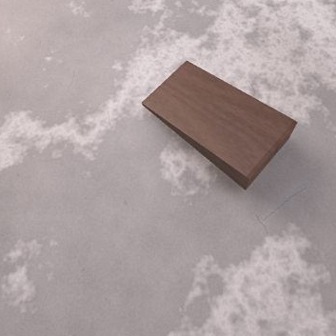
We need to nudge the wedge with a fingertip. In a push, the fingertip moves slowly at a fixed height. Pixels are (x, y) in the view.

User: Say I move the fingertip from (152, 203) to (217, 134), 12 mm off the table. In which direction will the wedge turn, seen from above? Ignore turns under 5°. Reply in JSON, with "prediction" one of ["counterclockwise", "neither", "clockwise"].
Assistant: {"prediction": "neither"}
